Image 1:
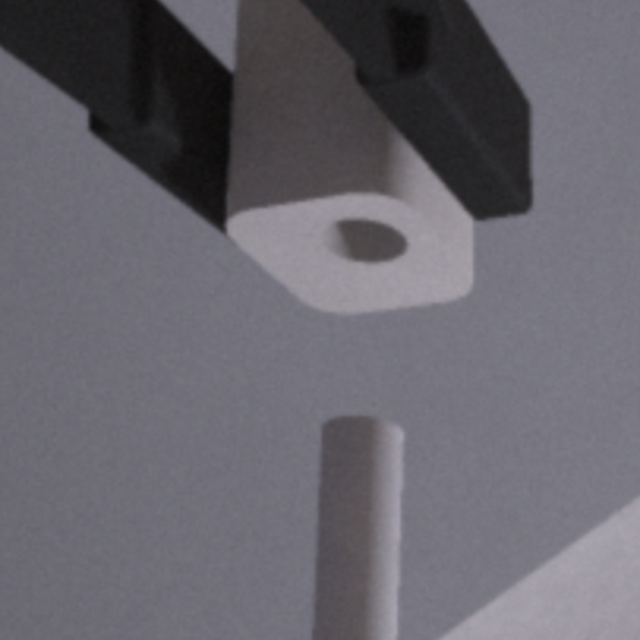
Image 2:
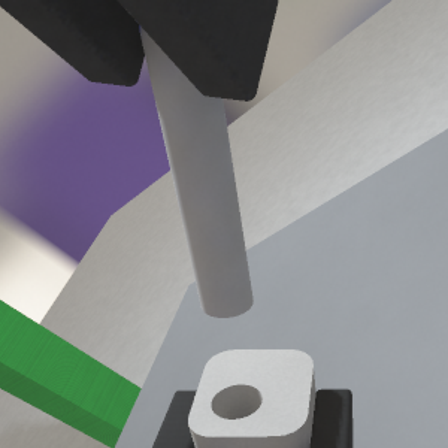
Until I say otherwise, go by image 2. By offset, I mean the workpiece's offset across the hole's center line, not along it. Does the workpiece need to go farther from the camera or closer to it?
Closer to the camera, by 3 mm.
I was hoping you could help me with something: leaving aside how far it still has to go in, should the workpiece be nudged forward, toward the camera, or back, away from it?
forward
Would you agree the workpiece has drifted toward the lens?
No
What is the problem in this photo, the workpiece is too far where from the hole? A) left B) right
B
